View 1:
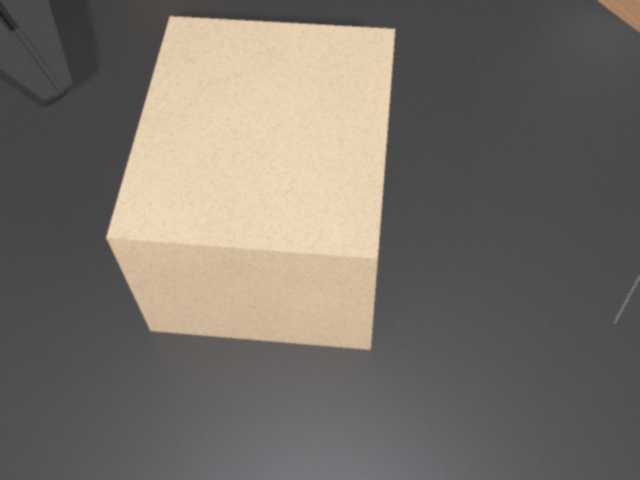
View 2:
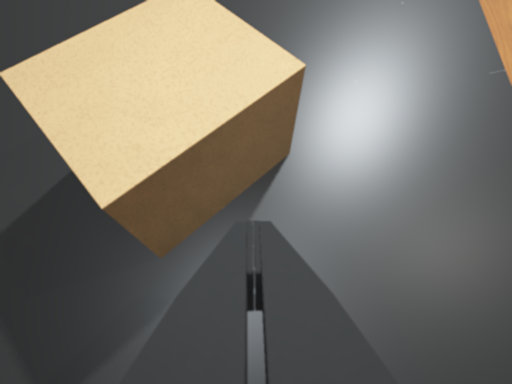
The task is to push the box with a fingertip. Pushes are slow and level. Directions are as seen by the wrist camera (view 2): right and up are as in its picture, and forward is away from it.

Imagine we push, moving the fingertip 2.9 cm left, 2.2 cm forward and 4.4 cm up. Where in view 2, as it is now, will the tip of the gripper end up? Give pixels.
(187, 130)

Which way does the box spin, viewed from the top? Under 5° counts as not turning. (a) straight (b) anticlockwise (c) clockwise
a
